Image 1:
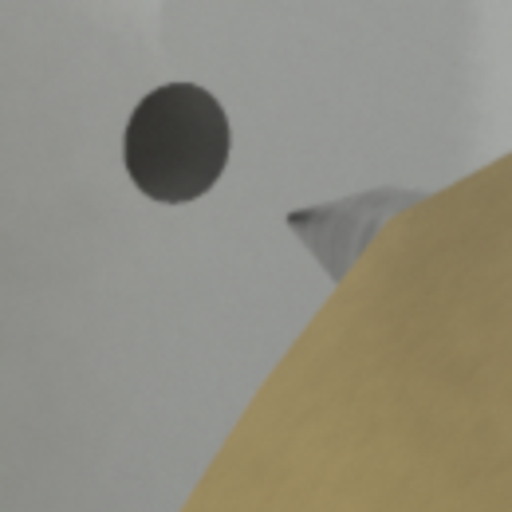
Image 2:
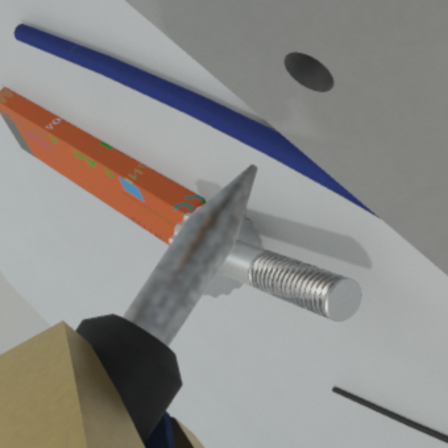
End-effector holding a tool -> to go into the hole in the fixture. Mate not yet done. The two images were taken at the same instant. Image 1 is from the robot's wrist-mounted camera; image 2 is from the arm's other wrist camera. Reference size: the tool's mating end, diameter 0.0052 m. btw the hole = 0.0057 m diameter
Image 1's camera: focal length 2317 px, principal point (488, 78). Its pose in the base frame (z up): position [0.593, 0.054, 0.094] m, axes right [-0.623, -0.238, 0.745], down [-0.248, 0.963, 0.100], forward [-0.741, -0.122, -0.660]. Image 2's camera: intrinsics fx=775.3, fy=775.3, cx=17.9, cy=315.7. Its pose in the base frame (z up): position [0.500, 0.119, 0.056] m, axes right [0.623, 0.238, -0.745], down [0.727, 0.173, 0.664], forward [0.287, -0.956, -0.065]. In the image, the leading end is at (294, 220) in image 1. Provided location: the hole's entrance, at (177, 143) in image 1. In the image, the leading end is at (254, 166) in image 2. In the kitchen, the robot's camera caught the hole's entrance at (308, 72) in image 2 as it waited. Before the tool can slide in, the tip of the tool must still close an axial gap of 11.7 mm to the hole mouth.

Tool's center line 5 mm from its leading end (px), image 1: (355, 238)
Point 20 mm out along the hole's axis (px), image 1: (435, 199)
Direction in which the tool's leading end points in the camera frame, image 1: [-0.56, -0.10, 0.82]
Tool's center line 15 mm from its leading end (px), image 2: (170, 294)
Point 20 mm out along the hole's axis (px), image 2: (188, 228)
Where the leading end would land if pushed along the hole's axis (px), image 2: (325, 73)
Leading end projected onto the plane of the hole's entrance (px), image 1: (154, 184)

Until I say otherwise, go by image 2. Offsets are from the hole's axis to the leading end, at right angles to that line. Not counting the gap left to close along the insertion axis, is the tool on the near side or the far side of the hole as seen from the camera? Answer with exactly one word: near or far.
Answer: near

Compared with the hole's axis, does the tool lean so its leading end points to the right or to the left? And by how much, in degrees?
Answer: Left, 4°

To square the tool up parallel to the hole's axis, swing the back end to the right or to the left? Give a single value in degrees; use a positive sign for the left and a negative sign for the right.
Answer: 4

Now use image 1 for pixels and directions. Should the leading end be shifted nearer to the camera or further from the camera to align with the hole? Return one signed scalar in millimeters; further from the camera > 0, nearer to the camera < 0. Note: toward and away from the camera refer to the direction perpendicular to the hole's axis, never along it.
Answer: 1
